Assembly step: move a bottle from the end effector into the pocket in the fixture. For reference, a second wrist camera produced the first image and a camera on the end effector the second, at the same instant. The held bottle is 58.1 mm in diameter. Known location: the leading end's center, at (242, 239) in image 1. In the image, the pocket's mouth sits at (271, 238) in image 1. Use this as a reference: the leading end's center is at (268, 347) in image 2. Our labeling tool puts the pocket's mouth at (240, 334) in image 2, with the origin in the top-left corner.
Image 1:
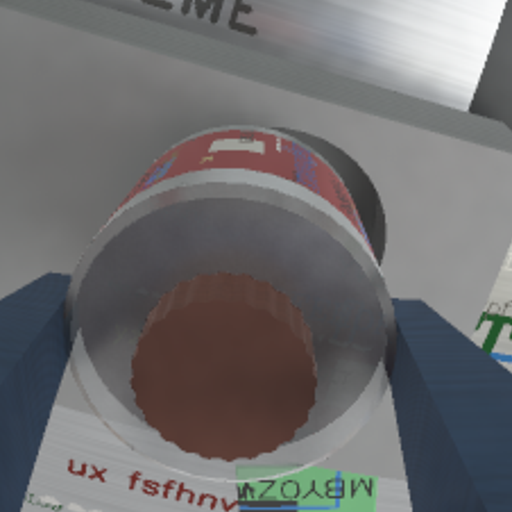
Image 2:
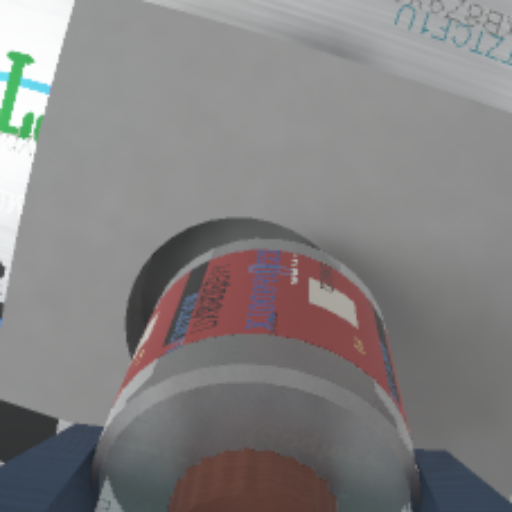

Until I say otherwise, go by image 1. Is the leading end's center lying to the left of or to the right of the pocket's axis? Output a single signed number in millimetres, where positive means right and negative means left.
-7.2
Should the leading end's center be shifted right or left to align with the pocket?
right
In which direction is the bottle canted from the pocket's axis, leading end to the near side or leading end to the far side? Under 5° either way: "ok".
far side
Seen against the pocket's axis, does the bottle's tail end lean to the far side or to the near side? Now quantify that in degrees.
near side, 8°
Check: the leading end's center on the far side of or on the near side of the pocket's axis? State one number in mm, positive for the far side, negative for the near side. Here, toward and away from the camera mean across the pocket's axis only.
-1.4
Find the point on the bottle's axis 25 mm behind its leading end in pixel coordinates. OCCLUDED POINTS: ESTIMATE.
(237, 274)
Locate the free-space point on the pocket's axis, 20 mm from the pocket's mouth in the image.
(270, 275)
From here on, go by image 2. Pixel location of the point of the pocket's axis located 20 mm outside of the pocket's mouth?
(233, 362)
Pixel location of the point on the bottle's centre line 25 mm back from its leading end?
(263, 401)
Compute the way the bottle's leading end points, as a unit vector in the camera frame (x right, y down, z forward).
[-0.09, -0.31, 0.95]
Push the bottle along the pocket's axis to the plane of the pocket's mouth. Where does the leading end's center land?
(268, 341)
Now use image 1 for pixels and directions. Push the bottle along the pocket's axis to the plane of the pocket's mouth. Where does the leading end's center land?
(243, 231)
